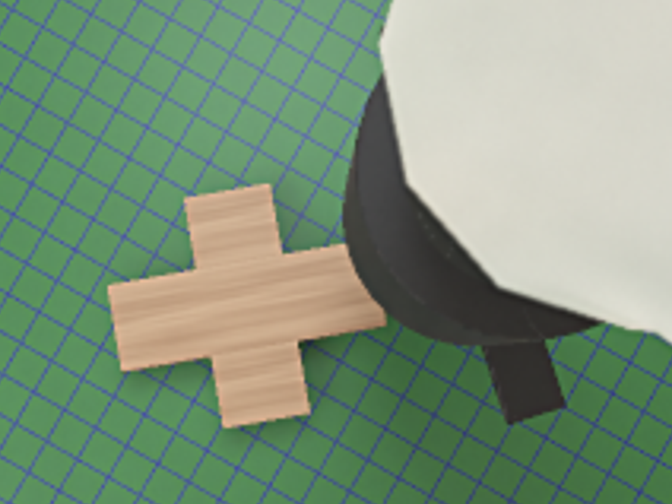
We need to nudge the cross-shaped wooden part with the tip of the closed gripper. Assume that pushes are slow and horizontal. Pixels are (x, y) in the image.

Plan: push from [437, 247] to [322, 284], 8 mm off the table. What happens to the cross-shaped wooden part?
It slides along with almost no turn.

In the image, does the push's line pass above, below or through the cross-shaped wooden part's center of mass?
Through it

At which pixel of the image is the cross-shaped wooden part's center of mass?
[247, 306]

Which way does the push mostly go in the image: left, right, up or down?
left
